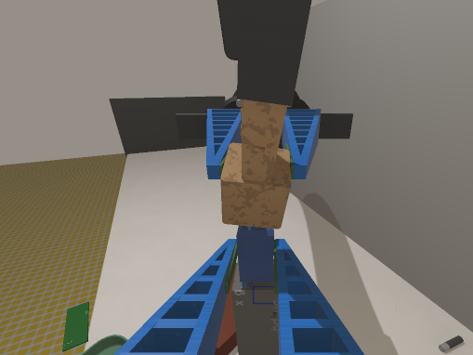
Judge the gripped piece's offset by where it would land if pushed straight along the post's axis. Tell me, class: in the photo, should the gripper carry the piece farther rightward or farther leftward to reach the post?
It should carry it farther rightward.
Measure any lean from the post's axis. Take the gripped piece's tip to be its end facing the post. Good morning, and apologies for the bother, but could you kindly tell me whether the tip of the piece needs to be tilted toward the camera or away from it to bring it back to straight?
Toward
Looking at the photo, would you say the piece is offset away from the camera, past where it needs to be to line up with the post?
No
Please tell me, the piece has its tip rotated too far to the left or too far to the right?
Too far to the left.
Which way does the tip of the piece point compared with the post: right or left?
Left
